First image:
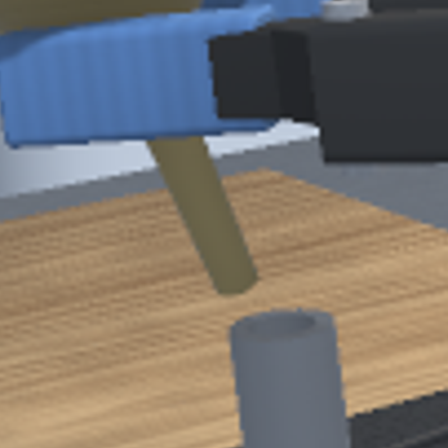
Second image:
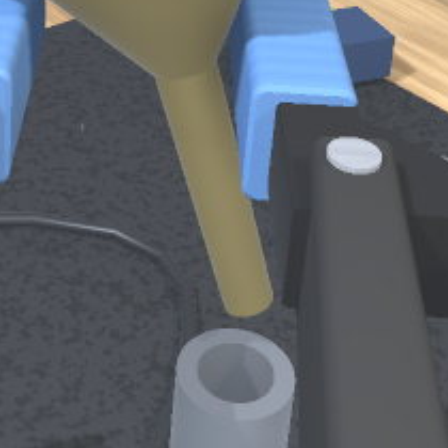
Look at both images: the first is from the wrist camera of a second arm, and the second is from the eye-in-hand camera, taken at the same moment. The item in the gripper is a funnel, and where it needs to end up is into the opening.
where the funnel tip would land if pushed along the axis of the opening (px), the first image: (242, 322)
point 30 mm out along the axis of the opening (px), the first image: (252, 100)
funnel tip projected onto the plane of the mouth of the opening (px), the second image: (245, 337)
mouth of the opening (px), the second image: (235, 372)
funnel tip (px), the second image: (249, 301)
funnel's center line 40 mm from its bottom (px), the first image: (124, 23)
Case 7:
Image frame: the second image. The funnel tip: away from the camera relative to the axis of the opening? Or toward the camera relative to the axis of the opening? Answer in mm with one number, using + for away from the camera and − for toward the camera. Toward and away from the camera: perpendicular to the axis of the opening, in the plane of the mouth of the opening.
6
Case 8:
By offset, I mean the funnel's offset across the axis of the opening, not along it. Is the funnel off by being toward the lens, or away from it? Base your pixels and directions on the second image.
Away from the lens, 6 mm.
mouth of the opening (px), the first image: (281, 324)
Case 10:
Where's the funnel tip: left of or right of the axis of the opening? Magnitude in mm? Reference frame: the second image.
right, 1 mm
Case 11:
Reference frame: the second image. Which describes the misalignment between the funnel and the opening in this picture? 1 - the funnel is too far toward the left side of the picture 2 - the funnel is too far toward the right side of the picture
2
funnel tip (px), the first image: (237, 283)
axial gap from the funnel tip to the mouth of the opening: 5 mm
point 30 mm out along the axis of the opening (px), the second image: (259, 152)
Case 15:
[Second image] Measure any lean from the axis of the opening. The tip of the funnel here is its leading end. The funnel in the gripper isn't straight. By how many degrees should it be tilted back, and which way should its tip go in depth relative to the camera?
7°, tip away from the camera
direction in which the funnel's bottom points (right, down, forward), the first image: [0.37, 0.86, 0.35]
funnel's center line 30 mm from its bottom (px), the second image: (186, 72)
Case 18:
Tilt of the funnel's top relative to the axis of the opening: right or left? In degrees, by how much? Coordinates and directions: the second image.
left, 20°
